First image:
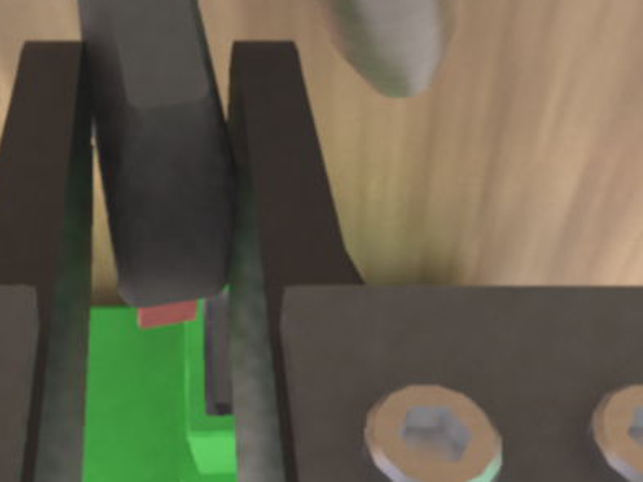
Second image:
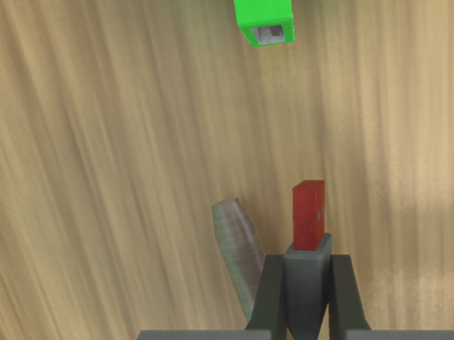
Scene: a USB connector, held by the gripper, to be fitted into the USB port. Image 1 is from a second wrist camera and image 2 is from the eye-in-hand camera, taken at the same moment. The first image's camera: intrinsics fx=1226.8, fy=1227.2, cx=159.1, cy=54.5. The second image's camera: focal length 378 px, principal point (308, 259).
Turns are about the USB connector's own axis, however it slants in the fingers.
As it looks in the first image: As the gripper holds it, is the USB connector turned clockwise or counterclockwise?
Counterclockwise
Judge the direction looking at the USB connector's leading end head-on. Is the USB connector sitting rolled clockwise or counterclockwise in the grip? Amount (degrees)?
Clockwise, 10°
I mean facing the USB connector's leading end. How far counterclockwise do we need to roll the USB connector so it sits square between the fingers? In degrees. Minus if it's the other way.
10
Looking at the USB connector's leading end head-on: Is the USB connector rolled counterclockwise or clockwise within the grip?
Clockwise
